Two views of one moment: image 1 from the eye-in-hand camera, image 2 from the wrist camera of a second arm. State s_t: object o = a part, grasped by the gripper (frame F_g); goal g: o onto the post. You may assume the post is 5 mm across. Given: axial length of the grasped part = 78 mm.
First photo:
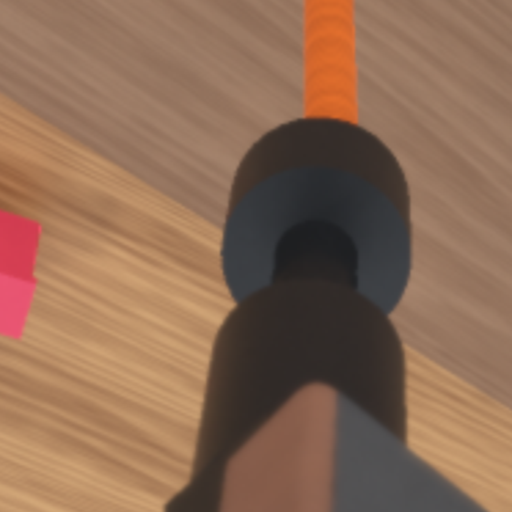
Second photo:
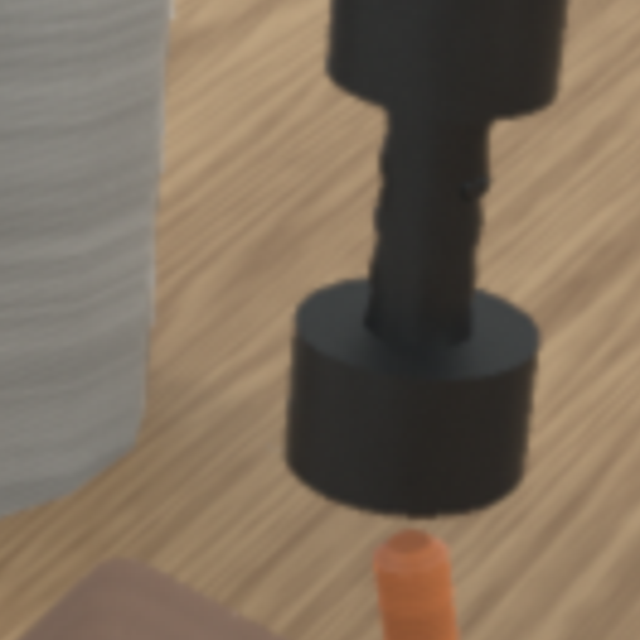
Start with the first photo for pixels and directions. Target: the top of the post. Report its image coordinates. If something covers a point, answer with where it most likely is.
[332, 172]
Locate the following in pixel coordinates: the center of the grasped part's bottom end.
[320, 206]
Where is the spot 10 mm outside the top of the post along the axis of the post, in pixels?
[333, 241]
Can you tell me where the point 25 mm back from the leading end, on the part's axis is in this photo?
[309, 350]
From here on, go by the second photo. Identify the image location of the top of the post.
[408, 541]
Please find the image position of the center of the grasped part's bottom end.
[404, 464]
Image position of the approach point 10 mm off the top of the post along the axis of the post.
[393, 412]
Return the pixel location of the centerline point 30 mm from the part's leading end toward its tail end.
[446, 44]
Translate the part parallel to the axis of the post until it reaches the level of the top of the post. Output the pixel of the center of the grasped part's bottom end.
[412, 532]
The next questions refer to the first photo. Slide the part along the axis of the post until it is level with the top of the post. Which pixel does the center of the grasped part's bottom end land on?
[319, 169]
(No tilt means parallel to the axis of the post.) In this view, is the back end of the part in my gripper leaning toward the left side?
Yes
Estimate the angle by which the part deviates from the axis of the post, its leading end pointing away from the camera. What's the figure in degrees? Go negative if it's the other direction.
11
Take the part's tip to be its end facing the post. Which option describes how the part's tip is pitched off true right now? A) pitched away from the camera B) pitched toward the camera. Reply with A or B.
A
